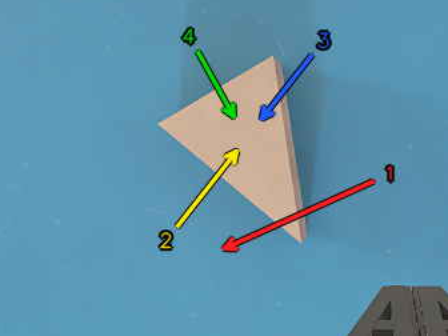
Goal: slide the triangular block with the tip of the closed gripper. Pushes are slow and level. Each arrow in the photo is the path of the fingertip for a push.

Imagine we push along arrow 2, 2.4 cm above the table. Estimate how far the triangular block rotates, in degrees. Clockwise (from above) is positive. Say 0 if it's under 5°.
0
